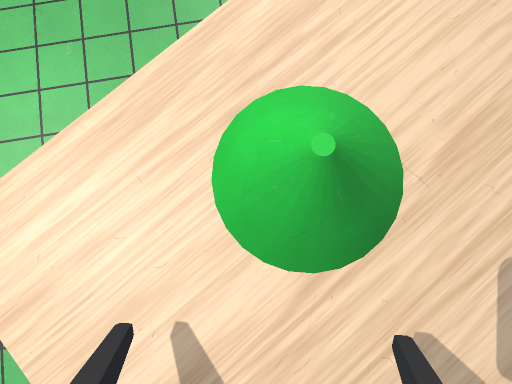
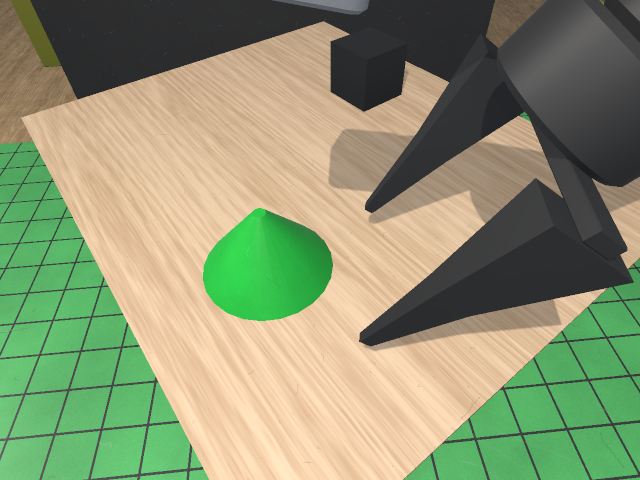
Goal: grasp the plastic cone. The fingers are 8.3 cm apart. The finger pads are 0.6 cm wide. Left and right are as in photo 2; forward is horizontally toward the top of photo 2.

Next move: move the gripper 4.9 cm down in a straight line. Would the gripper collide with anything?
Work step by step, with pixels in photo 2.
Path of the gripper's tip: (366, 265) to (361, 316)
Height above the table: 2.5 cm to -2.4 cm
After 2.4 cm, a finger hits the table at (368, 240).
Answer: Yes.
